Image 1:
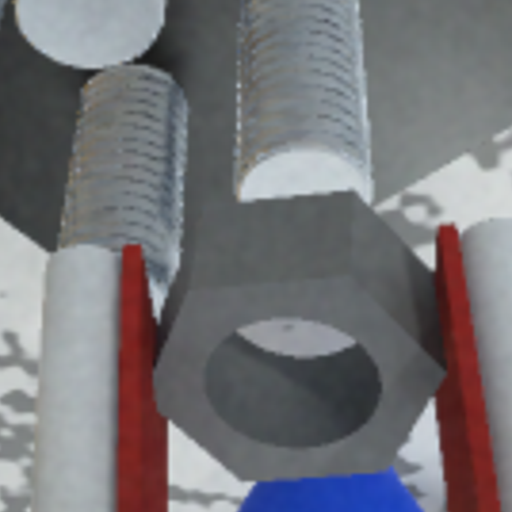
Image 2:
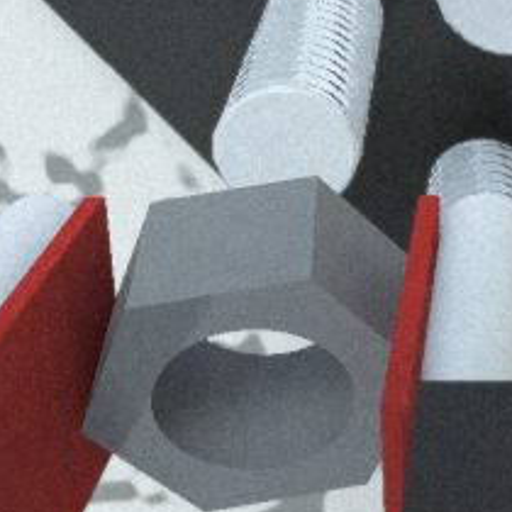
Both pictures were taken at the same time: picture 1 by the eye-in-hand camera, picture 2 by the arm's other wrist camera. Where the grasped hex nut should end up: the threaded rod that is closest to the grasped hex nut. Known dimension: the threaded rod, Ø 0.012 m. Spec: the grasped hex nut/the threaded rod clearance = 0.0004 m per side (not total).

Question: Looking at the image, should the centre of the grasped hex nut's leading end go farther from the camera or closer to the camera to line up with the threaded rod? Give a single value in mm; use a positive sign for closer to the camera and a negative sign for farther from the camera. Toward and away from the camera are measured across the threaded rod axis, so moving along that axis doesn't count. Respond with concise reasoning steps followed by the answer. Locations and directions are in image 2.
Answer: Image 2: leading end at (266, 289), threaded rod at (286, 152)
Image 1: leading end at (300, 295), threaded rod at (303, 197)
Let g be the gap along the axis, d the offset away from image 2's camera, and s the offset to the right in image 2
s ≈ 1.3 mm
In image 2 it looks 9.7 mm out along the axis: 0.5 g + 0.87 d - 0.01 s = 9.7
In image 1 it looks 7.5 mm out along the axis: 0.7 g - 0.69 d - 0.19 s = 7.5
Solving: g = 14.1 mm, d = 3.1 mm
=> 3.1
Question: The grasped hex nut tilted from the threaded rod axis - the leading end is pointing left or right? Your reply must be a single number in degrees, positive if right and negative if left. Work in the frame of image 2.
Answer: -6
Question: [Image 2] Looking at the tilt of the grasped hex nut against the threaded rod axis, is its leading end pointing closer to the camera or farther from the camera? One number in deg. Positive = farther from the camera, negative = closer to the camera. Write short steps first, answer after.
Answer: Leading end at (266, 289)
10 mm back along its center line: (255, 400)
If it were straight, that would be at (242, 382)
The difference has a component of 16.0 px farther from the camera
At about 12.75 px/mm, that's 16.0 / 12.75 = 1.3 mm
Its back end leans asin(1.3 / 10) = 7° that way, so its leading end points closer to the camera
=> -7
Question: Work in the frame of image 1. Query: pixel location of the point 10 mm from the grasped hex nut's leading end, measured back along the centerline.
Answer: (292, 384)
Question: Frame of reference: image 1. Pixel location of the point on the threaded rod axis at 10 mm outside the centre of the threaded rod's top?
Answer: (305, 284)
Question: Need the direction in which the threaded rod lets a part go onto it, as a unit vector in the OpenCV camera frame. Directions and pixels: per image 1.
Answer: [-0.01, -0.67, 0.74]
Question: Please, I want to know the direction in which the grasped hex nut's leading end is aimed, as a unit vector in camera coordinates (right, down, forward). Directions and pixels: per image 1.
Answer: [0.06, -0.56, 0.83]
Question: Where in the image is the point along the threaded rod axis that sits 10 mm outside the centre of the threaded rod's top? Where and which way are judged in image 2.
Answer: (267, 219)
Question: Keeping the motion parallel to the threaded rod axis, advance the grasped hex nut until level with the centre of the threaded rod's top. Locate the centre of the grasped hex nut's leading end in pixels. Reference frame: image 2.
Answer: (292, 188)
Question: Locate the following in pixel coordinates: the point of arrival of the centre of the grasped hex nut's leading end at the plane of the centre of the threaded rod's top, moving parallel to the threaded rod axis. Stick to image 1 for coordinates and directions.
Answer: (298, 169)
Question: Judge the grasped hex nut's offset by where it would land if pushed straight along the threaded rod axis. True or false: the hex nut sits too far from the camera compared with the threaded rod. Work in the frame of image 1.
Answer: False
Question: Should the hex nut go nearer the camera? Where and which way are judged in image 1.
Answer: No
